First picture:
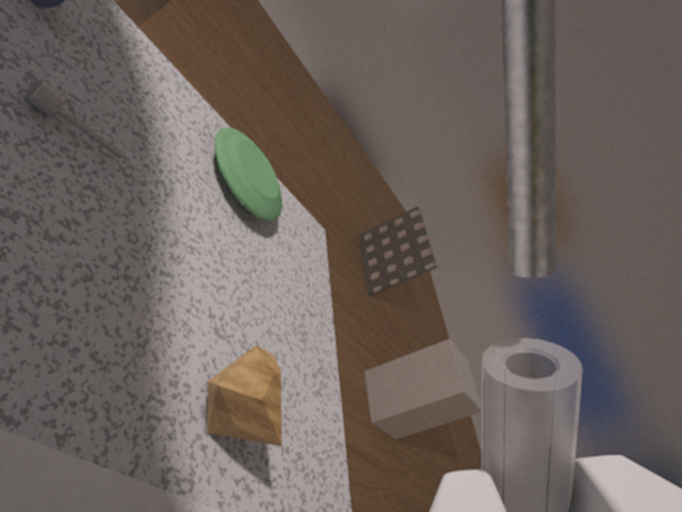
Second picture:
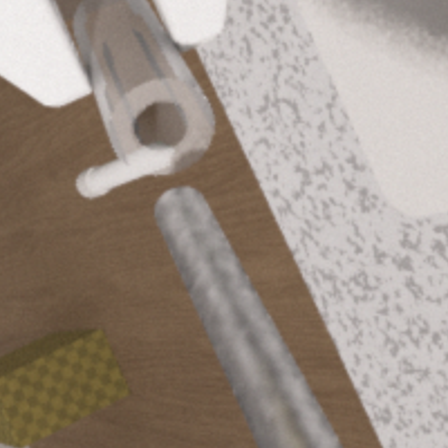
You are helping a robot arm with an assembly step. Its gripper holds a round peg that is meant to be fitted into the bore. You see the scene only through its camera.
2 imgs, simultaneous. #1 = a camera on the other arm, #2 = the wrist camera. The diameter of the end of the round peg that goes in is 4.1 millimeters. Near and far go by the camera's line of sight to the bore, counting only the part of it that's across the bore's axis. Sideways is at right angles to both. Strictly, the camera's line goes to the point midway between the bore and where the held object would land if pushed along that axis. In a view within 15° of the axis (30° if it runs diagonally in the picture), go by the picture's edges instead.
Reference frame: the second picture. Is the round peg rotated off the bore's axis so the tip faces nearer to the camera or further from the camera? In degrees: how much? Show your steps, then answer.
Tip at (180, 209)
20 mm back along its center line: (262, 373)
If it were straight, that would be at (247, 365)
The difference has a component of 13.5 px further from the camera
At about 13.74 px/mm, that's 13.5 / 13.74 = 1.0 mm
Its tail end leans asin(1.0 / 20) = 3° that way, so its tip points nearer to the camera
=> 3 degrees nearer
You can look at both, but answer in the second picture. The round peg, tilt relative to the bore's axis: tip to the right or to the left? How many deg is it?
2 degrees left
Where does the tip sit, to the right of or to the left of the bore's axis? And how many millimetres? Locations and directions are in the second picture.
1.3 mm left
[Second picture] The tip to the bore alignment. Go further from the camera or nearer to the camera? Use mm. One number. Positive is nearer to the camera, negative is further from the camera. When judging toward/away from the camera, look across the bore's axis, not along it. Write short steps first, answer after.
The second picture: tip at (180, 209), bore at (161, 127)
The first picture: tip at (532, 269), bore at (530, 362)
Let g be the gap along the axis, d the offset away from the second picture's camera, and s the offset to the right in the second picture
s ≈ -1.3 mm
In the second picture it looks 6.4 mm out along the axis: 0.43 g + 0.9 d + 0.02 s = 6.4
In the first picture it looks 8.6 mm out along the axis: 0.84 g + 0.49 d - 0.21 s = 8.6
Solving: g = 8.0 mm, d = 3.3 mm
=> 3.3
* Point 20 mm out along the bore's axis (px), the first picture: (538, 146)
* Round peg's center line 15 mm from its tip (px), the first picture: (529, 105)
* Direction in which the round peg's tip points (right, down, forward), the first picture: [0.13, 0.94, 0.30]
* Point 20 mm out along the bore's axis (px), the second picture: (217, 246)
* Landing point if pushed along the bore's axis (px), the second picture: (161, 167)
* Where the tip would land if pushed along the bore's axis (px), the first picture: (529, 342)
